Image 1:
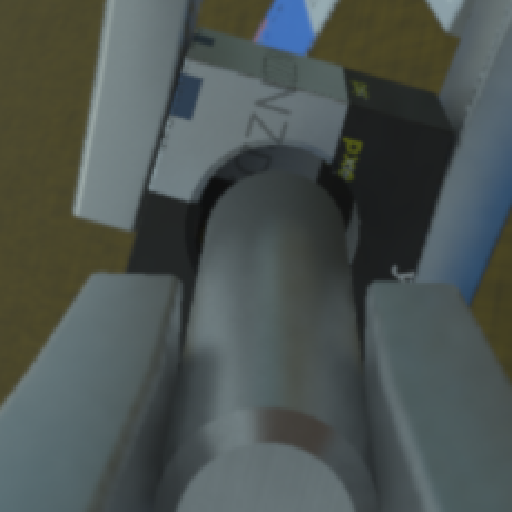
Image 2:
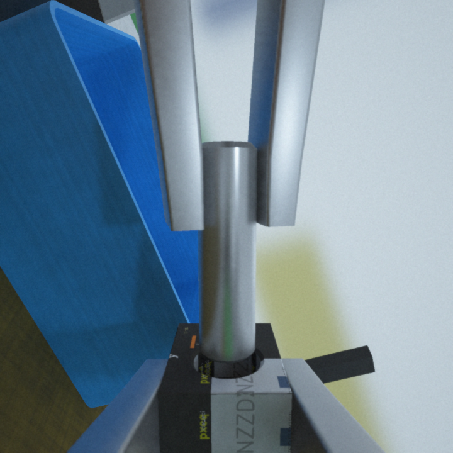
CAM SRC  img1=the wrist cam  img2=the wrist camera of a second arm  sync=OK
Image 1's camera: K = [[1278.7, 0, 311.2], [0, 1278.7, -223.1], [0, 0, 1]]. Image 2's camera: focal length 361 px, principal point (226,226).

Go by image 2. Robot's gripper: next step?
It's lined up and straight, so guide it straight in.
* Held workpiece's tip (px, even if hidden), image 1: (276,235)
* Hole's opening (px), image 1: (276,230)
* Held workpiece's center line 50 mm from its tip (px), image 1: (269,412)
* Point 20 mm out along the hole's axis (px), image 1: (274,285)
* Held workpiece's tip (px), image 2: (227,351)
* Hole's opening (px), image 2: (227,358)
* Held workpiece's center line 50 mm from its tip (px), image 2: (226,208)
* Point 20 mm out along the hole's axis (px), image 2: (227,303)
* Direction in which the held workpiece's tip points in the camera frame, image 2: [0.00, 0.99, 0.15]
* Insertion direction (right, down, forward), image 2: [0.00, 0.99, 0.15]
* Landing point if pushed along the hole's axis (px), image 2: (227,358)
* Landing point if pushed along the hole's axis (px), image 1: (276,230)
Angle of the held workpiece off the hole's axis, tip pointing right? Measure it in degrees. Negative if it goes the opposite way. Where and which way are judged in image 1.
0
